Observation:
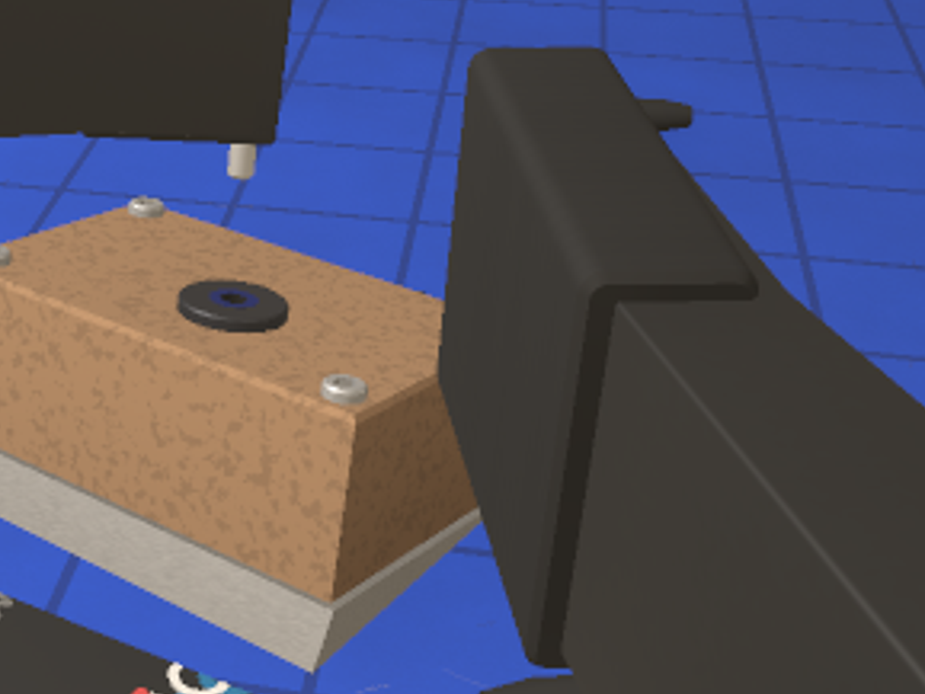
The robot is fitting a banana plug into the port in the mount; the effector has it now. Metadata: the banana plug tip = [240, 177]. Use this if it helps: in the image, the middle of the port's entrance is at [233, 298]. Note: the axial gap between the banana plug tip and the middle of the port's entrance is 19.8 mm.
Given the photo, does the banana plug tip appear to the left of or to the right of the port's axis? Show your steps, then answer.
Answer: Tip at [240, 177], port at [233, 298]
Gap along the axis ≈ 19.8 mm
Pushed straight in, it lands at [226, 298]
Its miss has a component of 7.0 px left
Scale that way ≈ 6.46 px/mm
Offset = 7.0 / 6.46 = 1.1 mm
=> Left
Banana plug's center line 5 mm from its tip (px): [243, 145]
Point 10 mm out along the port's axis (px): [240, 238]
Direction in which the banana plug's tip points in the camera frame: [-0.07, 0.96, 0.28]
